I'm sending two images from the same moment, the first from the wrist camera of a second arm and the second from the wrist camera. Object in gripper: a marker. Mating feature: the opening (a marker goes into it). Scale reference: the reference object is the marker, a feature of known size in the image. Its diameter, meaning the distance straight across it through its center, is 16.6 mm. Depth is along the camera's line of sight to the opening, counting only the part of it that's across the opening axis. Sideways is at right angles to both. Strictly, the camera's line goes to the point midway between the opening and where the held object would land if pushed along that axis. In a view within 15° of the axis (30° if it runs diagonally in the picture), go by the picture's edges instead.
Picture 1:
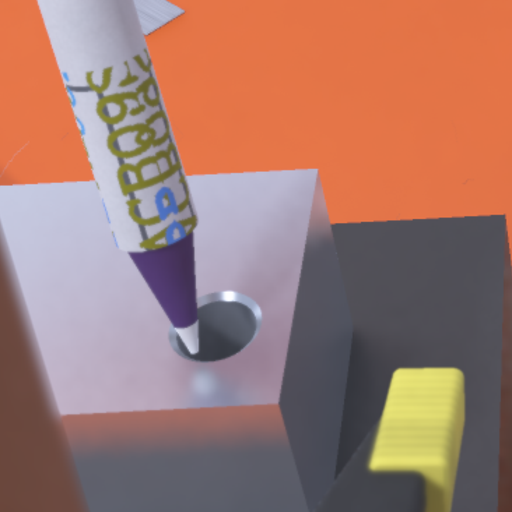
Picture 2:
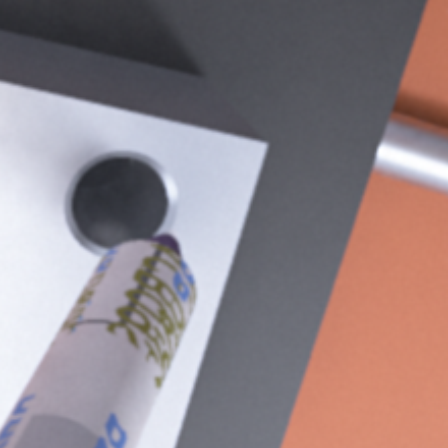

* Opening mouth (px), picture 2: (120, 205)

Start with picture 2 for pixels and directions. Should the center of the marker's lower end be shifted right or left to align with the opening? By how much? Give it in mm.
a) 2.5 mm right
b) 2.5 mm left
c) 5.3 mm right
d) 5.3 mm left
d

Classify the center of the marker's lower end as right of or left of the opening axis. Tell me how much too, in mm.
Right, 5.3 mm

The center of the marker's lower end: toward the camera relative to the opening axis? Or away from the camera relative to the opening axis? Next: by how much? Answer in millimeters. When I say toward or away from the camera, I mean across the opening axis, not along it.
Away, 7.9 mm

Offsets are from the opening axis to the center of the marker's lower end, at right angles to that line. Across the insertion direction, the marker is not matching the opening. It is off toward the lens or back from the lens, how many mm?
Back from the lens, 7.9 mm.
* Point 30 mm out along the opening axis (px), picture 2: (147, 257)
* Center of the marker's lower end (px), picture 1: (194, 351)
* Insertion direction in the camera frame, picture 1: [0.05, 0.78, 0.62]

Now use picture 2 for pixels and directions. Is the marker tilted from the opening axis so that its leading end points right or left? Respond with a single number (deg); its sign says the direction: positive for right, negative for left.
+17

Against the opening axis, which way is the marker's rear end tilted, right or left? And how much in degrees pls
Left, 17°
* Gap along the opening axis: 2.9 mm
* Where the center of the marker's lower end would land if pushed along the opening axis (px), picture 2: (169, 229)
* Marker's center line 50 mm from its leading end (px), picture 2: (118, 340)
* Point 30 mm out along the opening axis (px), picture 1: (184, 226)
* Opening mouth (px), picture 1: (215, 326)
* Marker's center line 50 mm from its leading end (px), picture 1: (127, 134)
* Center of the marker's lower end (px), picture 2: (171, 233)
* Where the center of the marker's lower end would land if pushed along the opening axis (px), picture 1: (197, 360)

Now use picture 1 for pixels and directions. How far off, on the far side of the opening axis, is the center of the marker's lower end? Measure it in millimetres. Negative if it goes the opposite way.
-7.7

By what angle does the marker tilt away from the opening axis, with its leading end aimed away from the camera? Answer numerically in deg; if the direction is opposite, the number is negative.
-18
